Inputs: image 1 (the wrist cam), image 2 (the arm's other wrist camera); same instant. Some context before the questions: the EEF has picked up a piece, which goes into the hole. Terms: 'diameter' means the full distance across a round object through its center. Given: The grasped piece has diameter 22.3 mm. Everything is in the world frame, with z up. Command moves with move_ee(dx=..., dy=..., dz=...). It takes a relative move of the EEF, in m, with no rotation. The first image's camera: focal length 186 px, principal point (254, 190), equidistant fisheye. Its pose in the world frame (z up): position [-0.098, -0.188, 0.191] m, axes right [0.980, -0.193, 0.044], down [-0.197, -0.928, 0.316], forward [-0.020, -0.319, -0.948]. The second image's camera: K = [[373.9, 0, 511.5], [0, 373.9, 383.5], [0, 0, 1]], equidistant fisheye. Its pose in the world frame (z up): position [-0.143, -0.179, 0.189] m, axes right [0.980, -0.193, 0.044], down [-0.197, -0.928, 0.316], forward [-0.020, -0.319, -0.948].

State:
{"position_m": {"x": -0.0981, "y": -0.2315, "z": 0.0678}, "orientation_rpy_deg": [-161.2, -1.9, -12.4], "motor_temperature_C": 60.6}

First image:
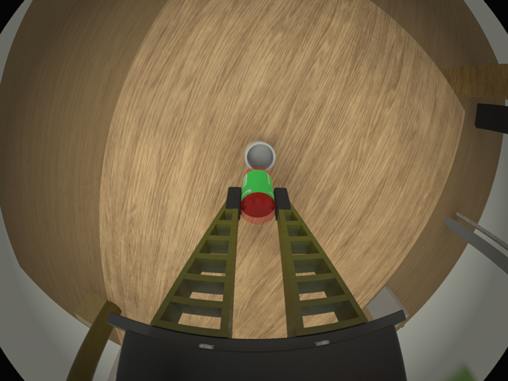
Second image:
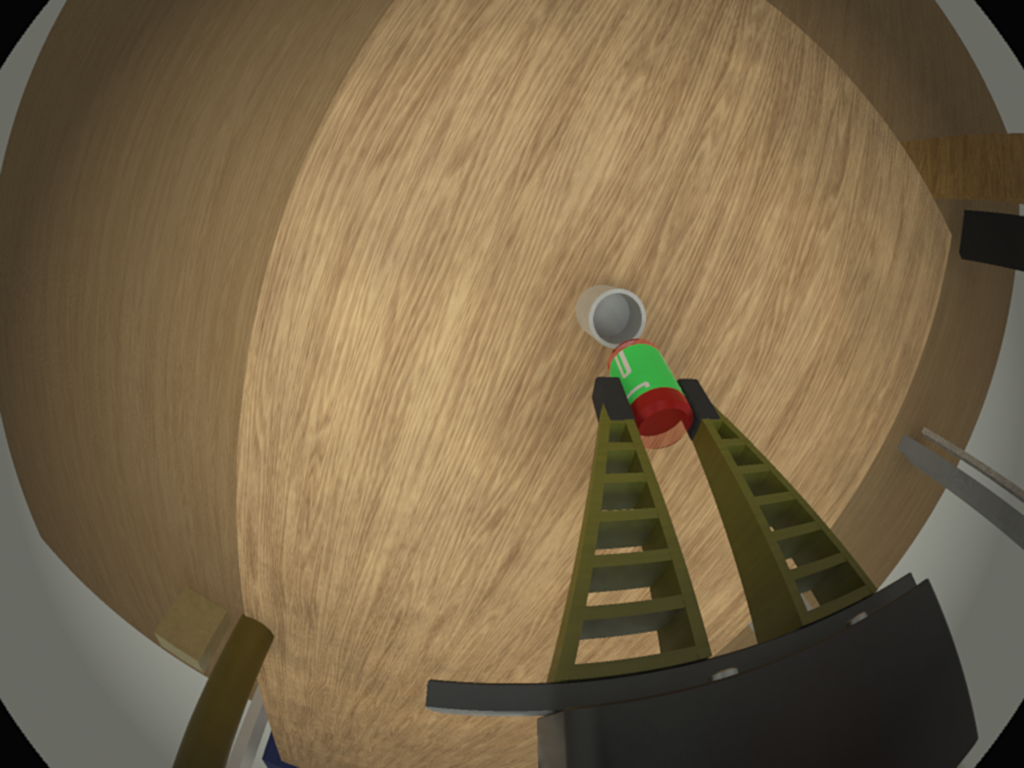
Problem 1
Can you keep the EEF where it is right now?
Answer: move_ee(dx=0.0000, dy=0.0000, dz=0.0000)
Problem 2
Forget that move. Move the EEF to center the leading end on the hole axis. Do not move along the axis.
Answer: move_ee(dx=0.0073, dy=0.0097, dz=0.0000)
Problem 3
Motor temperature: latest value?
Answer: 60.6 C
